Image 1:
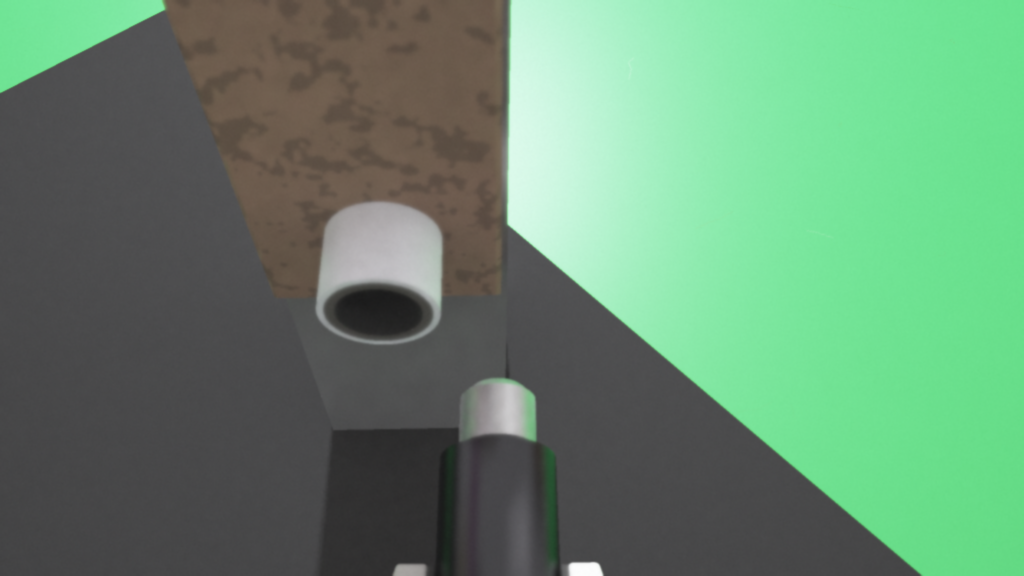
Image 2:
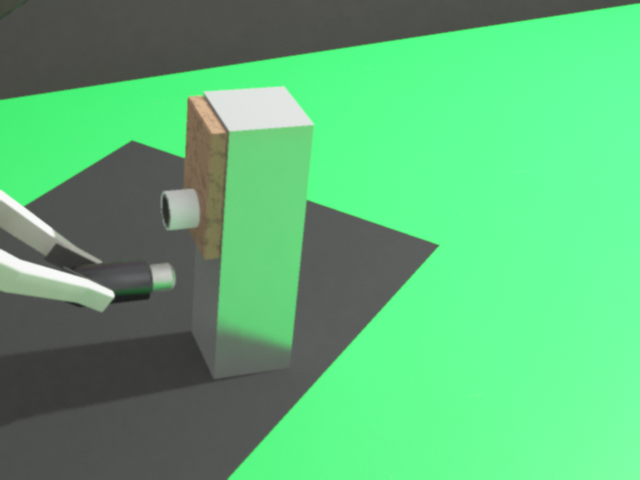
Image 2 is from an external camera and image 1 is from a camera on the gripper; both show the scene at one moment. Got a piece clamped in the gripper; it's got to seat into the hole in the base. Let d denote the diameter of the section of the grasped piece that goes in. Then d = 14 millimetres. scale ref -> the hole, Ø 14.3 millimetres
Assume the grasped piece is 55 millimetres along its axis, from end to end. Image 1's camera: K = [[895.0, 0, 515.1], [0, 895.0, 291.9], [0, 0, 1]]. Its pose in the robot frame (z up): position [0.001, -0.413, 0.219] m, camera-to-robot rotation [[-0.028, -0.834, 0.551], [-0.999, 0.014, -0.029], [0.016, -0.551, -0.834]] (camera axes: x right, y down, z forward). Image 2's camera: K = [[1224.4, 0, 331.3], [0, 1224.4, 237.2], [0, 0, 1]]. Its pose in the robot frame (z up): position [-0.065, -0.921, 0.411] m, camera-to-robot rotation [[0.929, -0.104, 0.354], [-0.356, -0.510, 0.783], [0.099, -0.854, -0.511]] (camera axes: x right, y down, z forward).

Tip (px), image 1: (497, 390)
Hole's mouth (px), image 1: (378, 313)
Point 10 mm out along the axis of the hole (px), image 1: (375, 367)
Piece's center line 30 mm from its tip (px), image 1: (497, 548)
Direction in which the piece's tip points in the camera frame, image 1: [-0.01, -0.83, 0.55]
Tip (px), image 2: (173, 276)
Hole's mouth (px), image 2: (165, 210)
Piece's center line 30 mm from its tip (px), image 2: (114, 282)
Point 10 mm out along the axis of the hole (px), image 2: (146, 212)
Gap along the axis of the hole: 0.2 mm
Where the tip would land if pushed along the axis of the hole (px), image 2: (173, 276)
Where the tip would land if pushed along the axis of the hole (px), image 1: (497, 389)
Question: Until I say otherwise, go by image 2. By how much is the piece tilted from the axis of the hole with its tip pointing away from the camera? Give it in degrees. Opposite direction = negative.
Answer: -1
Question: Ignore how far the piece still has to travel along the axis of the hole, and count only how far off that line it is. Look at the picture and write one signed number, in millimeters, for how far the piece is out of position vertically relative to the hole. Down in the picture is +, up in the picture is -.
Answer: +33.5 mm
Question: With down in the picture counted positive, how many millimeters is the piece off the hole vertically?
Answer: 33.5 mm
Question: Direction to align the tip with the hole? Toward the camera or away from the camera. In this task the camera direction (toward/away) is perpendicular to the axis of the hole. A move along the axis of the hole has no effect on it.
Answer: Away
